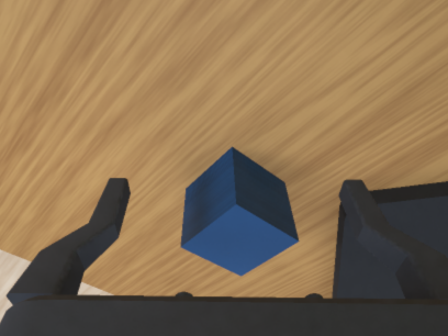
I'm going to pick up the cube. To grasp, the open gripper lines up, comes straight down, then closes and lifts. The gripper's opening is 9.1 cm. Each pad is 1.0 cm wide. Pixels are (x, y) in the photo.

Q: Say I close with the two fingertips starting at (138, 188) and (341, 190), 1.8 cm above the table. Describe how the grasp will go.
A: It slips out as the fingers close.
